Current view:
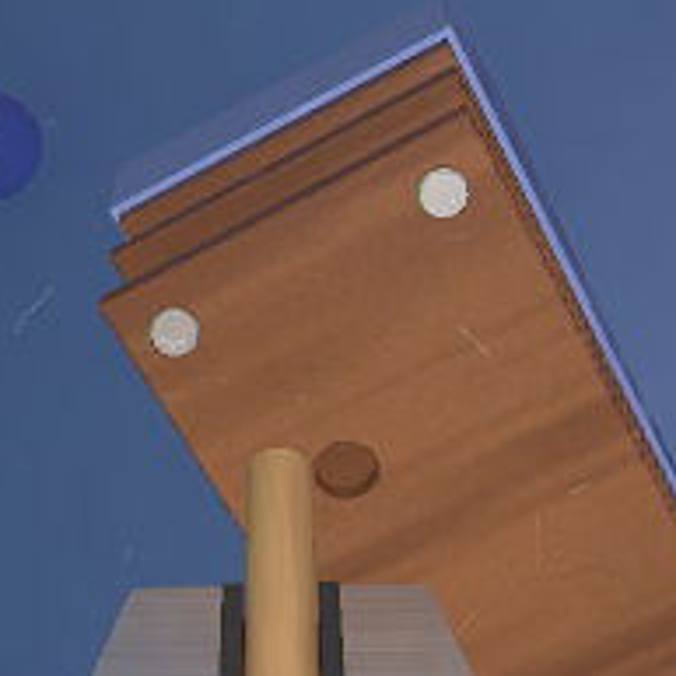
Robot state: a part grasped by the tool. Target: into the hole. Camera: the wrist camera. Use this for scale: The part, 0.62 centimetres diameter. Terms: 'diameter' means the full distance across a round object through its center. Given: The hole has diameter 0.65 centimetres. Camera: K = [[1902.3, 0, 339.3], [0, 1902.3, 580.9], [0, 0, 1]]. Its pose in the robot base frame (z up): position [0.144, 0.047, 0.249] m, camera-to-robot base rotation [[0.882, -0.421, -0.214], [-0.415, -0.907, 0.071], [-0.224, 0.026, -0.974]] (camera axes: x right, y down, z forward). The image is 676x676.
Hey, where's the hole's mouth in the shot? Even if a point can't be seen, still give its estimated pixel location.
[345, 473]
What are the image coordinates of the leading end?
[279, 475]
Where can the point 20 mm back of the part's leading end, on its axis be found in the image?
[280, 589]
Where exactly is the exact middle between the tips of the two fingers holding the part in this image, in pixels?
[280, 606]
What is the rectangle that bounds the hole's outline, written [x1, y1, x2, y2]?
[314, 445, 377, 501]
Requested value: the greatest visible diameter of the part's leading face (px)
64
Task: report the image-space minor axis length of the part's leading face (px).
56
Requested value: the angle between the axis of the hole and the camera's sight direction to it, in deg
26
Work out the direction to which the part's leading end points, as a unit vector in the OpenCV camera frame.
[-0.03, -0.54, 0.84]
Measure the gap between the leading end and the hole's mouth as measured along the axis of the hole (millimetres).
11.4
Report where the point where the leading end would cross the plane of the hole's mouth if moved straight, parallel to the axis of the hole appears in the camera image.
[279, 425]
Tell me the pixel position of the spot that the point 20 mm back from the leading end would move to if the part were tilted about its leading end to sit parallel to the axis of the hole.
[278, 578]
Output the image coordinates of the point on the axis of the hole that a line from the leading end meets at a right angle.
[349, 525]
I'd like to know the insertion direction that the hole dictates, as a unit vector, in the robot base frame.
[0.00, 0.52, -0.85]
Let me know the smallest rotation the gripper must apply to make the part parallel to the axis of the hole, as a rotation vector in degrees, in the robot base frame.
[-3, 1, 1]
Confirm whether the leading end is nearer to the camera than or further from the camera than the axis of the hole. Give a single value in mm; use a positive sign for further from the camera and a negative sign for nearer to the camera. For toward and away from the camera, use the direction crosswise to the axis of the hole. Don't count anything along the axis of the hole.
-5.6
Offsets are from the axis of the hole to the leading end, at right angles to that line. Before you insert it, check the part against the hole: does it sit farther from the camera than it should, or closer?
Closer
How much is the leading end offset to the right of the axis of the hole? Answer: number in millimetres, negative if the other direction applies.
-6.6
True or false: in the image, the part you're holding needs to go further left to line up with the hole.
False
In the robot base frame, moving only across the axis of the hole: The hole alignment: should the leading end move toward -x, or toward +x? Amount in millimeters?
3.3 mm +x
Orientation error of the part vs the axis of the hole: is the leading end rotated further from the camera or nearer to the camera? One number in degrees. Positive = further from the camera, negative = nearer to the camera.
-3
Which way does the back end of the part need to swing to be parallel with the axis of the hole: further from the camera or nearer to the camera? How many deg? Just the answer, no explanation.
3 degrees nearer
